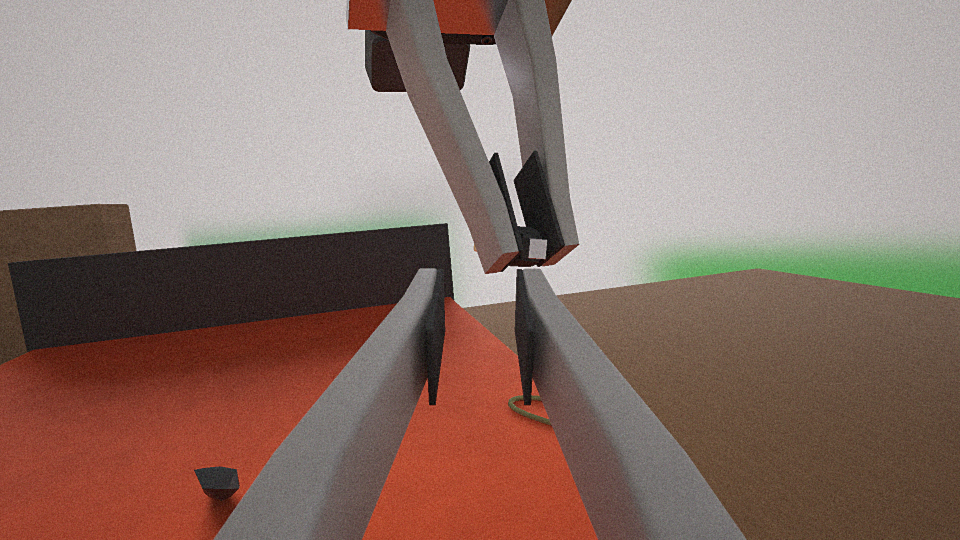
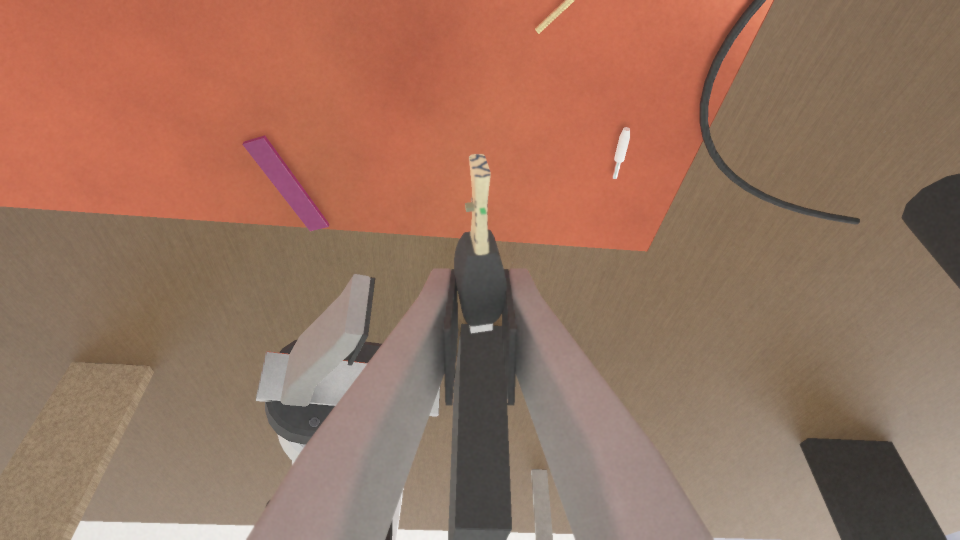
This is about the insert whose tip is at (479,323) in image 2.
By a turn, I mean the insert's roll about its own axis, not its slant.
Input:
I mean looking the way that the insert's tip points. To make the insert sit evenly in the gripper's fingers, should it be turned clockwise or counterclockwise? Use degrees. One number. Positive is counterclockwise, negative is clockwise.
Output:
-10
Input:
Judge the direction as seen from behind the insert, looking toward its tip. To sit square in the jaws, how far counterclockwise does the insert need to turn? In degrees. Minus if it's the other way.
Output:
-10
